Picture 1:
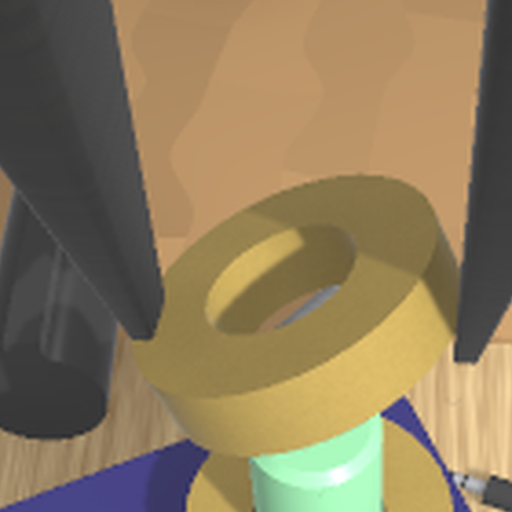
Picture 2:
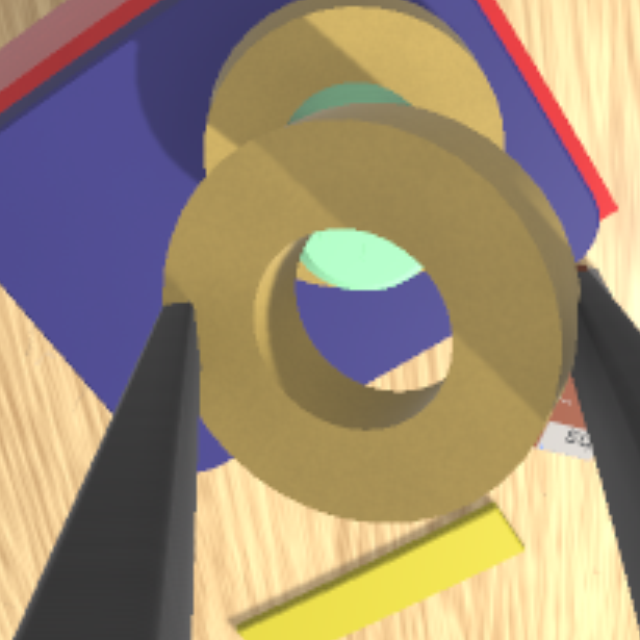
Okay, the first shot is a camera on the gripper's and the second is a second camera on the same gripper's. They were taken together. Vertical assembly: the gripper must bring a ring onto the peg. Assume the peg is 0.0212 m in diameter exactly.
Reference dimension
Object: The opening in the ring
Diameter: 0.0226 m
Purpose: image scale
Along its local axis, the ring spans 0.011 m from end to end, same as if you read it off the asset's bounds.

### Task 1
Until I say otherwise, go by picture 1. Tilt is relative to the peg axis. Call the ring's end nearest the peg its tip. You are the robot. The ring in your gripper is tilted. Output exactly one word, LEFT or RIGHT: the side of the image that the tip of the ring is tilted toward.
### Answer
RIGHT

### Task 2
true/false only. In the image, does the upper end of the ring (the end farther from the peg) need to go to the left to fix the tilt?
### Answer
false

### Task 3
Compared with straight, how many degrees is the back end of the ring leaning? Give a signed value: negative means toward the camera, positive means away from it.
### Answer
+14°
